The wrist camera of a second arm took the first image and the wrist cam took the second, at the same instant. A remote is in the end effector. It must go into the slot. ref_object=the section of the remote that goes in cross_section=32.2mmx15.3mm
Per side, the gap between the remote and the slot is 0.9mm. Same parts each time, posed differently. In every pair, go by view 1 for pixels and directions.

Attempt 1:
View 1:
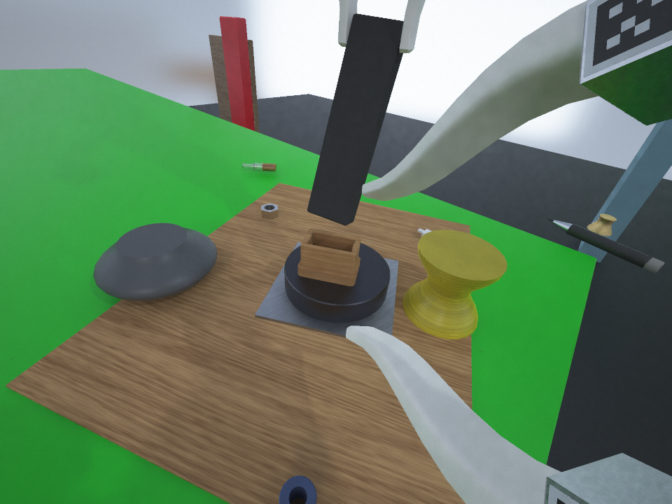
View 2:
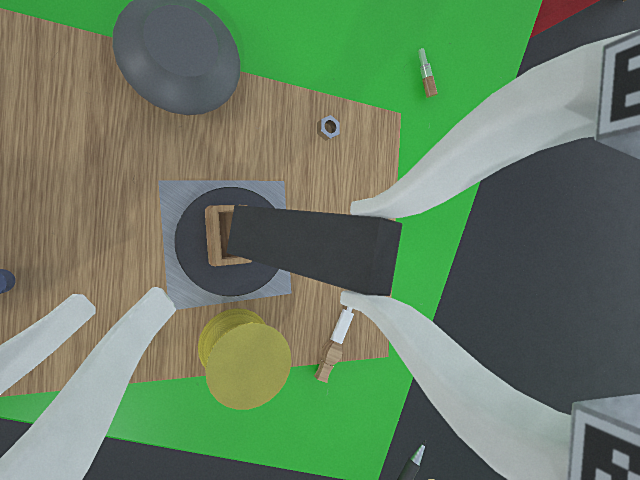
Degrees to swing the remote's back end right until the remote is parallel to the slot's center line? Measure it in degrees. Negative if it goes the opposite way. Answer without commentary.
-11

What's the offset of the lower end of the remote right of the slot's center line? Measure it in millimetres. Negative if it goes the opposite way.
-2

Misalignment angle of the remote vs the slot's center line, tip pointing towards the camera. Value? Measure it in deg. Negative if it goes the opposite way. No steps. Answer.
15

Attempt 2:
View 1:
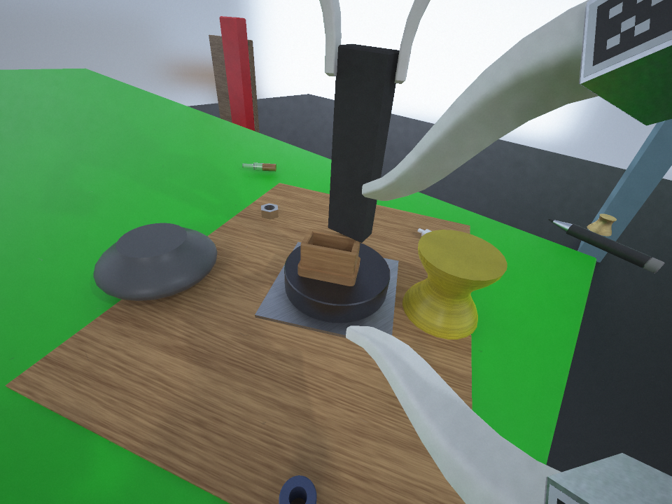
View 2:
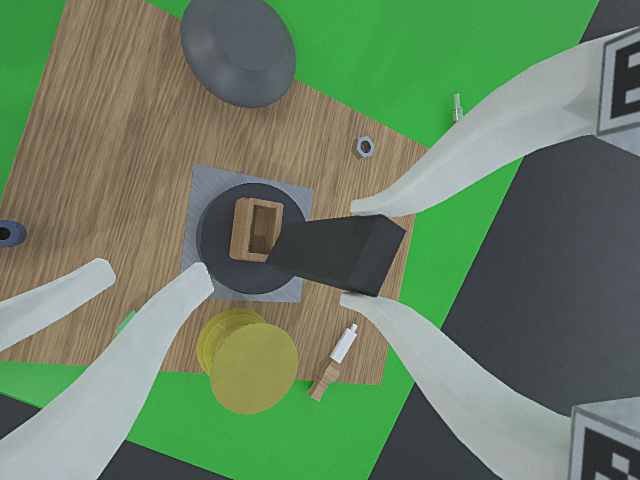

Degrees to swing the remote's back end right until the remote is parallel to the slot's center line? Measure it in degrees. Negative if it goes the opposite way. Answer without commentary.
1

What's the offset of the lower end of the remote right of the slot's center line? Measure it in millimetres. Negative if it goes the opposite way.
13

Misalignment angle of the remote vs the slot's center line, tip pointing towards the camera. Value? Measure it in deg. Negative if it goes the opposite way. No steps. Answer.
-3

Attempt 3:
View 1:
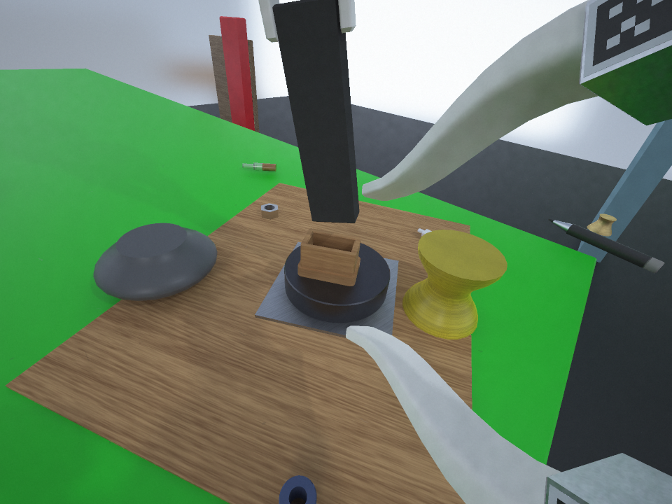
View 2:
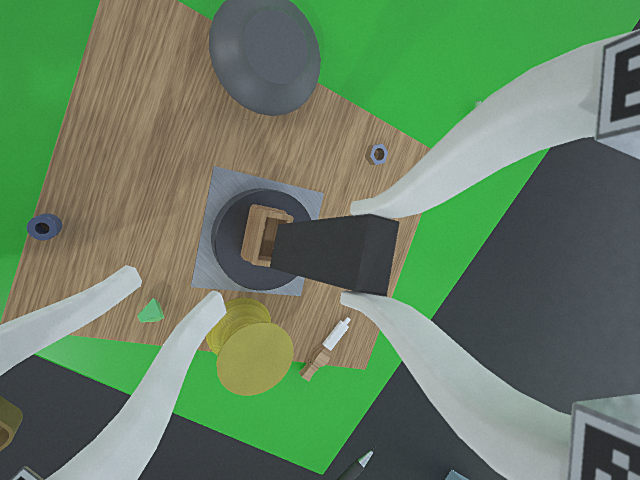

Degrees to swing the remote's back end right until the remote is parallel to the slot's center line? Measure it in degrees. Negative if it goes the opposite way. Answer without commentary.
11

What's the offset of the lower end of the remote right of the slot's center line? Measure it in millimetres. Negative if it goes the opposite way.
2

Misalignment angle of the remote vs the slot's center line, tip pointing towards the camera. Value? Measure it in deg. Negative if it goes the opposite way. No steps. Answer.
-2
